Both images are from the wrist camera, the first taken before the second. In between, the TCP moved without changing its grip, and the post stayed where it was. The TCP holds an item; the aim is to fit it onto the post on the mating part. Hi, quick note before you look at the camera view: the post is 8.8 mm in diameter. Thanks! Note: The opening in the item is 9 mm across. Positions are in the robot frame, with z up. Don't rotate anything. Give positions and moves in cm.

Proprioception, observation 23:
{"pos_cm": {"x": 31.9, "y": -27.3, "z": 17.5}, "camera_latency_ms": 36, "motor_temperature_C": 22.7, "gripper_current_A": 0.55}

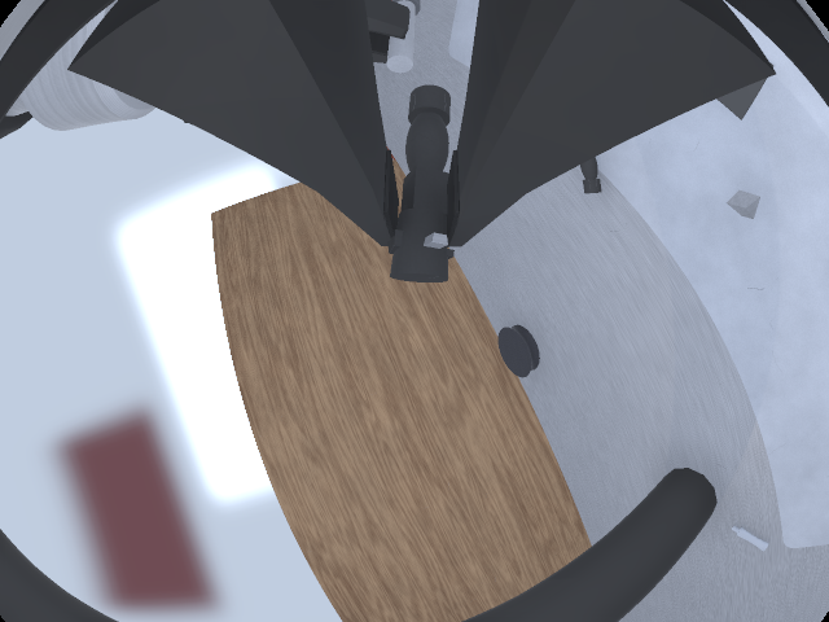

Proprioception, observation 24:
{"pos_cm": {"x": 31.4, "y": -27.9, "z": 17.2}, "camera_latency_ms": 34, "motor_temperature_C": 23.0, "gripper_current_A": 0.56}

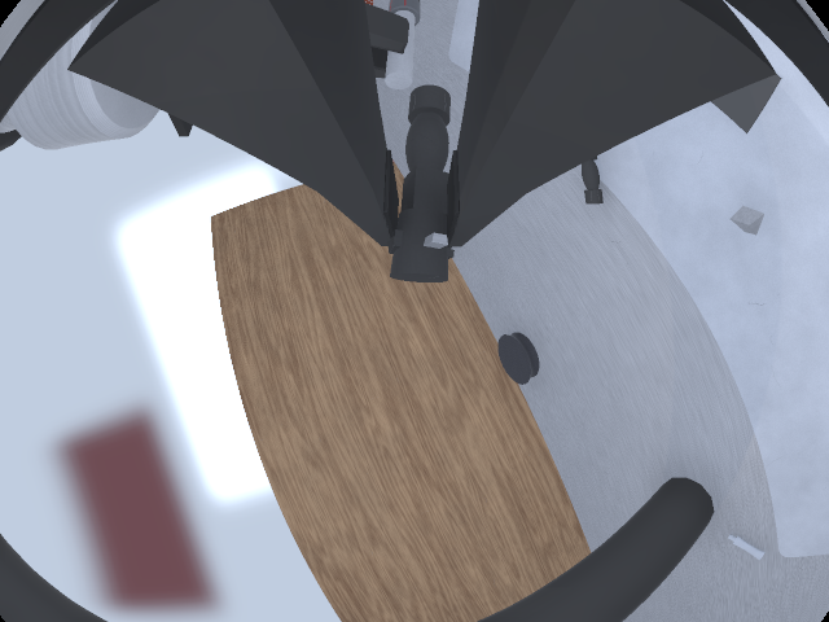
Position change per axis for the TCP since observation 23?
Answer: {"x": -0.5, "y": -0.6, "z": -0.3}
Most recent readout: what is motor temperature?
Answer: 23.0 C
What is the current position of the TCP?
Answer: {"x": 31.4, "y": -27.9, "z": 17.2}
